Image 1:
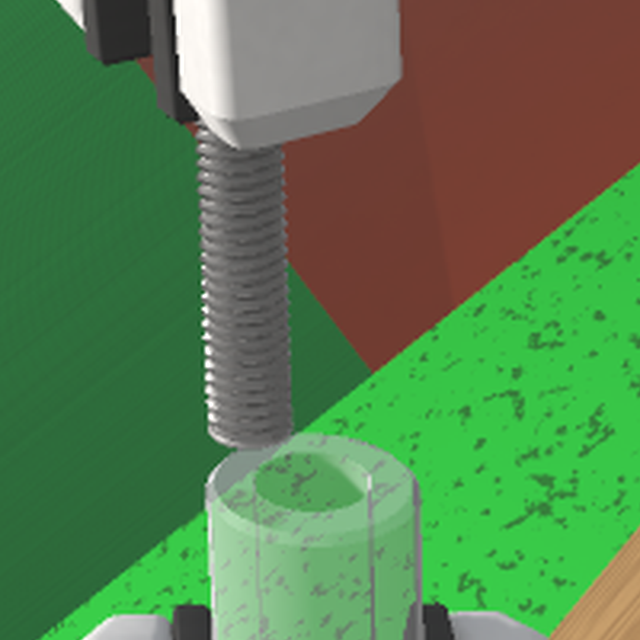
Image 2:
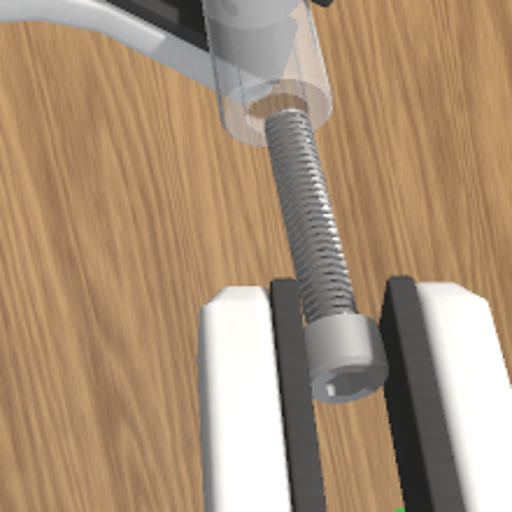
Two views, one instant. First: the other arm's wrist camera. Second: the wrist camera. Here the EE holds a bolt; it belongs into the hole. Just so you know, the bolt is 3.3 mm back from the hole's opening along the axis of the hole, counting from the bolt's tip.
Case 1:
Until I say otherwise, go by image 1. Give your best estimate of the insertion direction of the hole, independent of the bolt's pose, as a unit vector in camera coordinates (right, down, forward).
[0.06, 0.97, 0.22]

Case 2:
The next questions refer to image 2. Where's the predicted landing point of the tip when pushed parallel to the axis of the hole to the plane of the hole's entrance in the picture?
(280, 90)

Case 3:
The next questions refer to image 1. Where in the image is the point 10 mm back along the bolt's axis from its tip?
(242, 224)

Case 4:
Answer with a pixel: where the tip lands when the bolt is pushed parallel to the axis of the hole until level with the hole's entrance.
(253, 495)

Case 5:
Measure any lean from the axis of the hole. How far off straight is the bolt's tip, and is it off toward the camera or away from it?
2°, toward the camera

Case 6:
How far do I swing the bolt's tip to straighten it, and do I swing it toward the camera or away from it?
2°, away from the camera

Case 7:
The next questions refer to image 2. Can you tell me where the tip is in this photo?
(286, 122)

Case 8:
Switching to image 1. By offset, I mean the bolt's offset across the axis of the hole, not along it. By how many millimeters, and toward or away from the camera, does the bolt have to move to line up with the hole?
1.4 mm away from the camera.

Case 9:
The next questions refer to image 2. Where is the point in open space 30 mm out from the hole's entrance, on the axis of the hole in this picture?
(349, 472)

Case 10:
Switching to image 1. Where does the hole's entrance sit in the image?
(312, 481)

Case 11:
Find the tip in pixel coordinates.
(250, 431)

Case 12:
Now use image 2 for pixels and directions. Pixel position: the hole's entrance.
(277, 114)

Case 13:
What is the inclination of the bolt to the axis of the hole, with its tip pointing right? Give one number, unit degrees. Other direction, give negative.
-1
